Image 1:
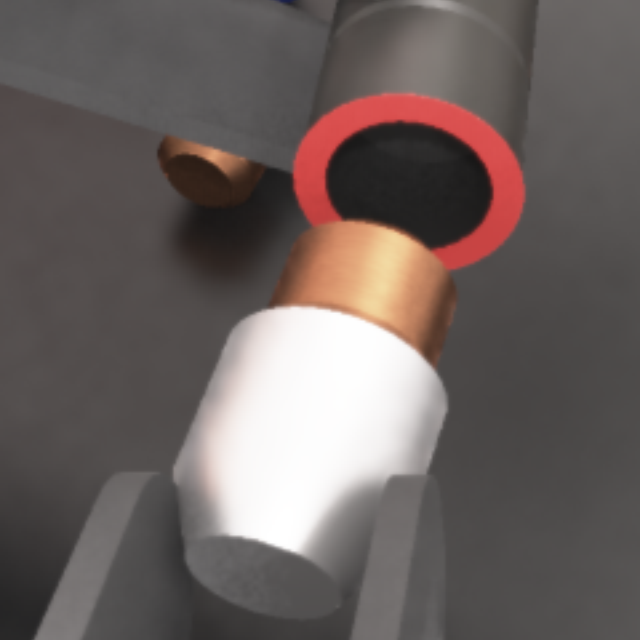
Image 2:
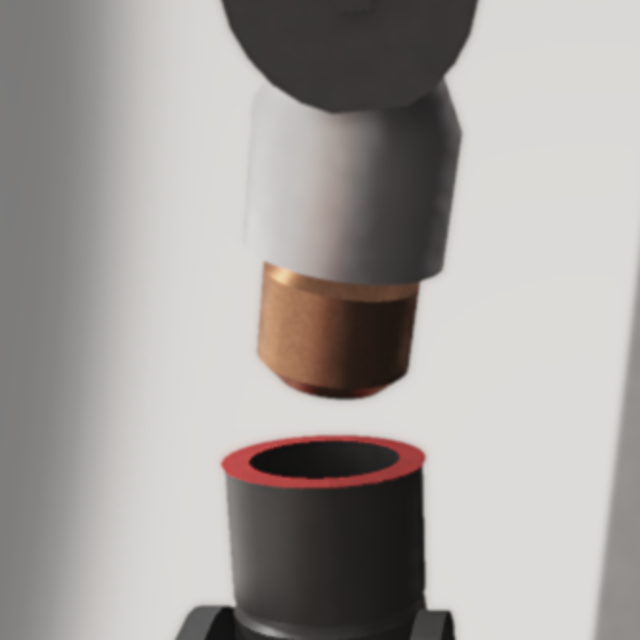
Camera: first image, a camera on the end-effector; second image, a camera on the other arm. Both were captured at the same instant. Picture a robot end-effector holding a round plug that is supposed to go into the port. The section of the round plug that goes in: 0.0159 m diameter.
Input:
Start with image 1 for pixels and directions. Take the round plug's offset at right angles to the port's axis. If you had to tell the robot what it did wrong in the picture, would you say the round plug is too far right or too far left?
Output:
I'd say it's too far left.
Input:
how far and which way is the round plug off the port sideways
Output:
1 mm left
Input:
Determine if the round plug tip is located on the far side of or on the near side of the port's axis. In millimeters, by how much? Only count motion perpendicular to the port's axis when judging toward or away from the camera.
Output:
2 mm to the far side
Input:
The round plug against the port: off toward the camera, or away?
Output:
away
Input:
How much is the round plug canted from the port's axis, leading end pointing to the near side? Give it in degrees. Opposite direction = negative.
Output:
+11
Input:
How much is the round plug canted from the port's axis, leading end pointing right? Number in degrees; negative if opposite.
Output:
+8
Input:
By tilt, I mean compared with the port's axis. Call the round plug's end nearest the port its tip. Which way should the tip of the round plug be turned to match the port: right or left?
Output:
Left
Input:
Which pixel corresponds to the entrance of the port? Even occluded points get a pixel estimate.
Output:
(409, 187)
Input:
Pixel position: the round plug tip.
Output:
(380, 259)
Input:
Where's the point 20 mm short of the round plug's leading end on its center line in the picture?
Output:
(316, 434)
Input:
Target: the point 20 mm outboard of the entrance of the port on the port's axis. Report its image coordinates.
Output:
(385, 332)
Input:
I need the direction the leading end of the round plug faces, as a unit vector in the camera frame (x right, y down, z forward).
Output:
[0.20, -0.78, 0.59]
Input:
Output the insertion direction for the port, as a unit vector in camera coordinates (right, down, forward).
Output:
[0.02, -0.70, 0.71]
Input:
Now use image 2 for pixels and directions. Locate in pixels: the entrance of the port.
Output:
(325, 459)
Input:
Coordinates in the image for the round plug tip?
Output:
(331, 379)
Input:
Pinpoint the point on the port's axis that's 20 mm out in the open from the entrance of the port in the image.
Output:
(316, 272)
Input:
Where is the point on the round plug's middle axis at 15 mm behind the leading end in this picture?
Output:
(346, 241)
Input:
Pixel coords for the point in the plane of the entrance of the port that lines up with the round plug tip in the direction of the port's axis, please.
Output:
(335, 463)
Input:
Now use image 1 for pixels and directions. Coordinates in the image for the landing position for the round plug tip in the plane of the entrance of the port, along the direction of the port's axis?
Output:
(391, 196)
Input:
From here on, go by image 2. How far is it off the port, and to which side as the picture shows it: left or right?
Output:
1 mm to the right
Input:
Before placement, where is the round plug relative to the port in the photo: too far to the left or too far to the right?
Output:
It's too far to the right.
